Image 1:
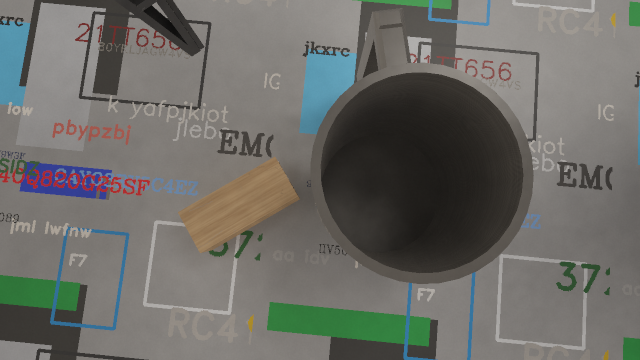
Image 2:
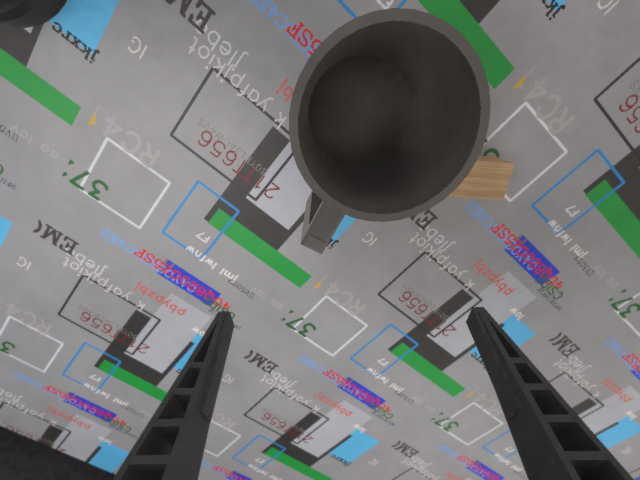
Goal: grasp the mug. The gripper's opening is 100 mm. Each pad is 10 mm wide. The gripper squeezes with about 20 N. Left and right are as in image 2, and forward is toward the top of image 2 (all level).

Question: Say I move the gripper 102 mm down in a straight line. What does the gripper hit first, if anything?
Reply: Nothing
